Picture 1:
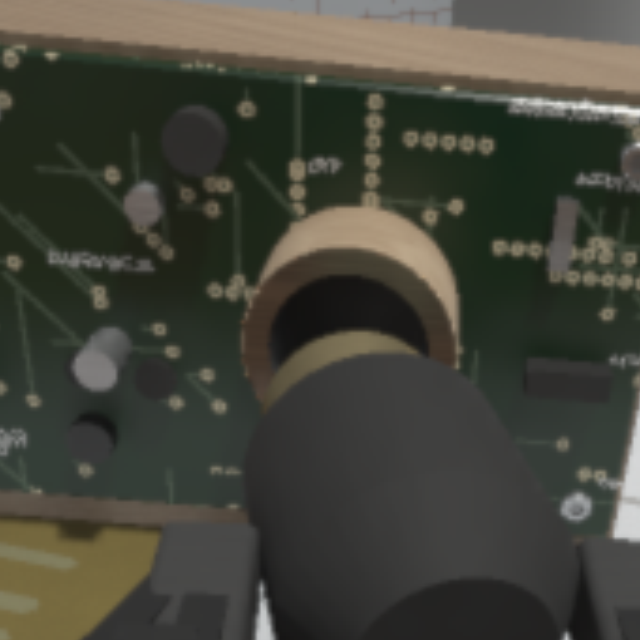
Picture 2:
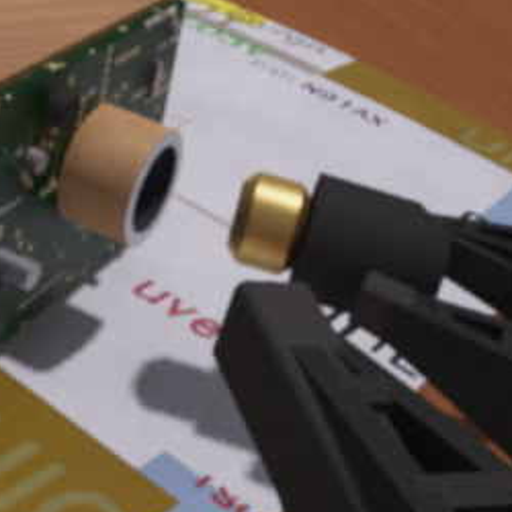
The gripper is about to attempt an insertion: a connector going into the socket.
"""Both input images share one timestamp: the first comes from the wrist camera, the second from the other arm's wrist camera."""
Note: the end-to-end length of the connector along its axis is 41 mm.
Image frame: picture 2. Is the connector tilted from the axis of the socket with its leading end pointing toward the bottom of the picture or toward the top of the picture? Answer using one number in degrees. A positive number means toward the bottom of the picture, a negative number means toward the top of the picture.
7
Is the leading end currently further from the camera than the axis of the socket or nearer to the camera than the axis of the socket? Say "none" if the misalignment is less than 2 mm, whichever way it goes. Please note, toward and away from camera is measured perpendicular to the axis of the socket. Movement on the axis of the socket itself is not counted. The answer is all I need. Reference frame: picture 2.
none
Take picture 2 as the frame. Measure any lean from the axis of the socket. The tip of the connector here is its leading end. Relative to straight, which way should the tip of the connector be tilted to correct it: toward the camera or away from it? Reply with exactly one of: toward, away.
away
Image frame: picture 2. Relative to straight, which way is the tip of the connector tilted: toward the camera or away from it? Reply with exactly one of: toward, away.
toward
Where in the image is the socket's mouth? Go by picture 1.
(349, 352)
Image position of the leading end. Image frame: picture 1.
(347, 405)
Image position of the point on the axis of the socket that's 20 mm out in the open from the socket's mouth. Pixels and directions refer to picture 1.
(331, 433)
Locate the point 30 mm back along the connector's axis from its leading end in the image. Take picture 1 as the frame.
(418, 577)
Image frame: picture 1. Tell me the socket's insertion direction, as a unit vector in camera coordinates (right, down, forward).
[0.01, -0.56, 0.83]
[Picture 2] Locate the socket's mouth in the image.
(154, 189)
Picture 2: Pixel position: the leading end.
(234, 213)
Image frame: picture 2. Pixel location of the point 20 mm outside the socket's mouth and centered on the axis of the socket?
(246, 229)
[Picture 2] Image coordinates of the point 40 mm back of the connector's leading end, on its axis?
(431, 273)
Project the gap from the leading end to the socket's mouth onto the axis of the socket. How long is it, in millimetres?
16.5 mm
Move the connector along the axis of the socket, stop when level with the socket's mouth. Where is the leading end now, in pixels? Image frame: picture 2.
(159, 180)
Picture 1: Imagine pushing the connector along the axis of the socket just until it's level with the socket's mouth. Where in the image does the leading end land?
(360, 341)
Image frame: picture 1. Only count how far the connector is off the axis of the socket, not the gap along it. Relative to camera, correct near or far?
Far
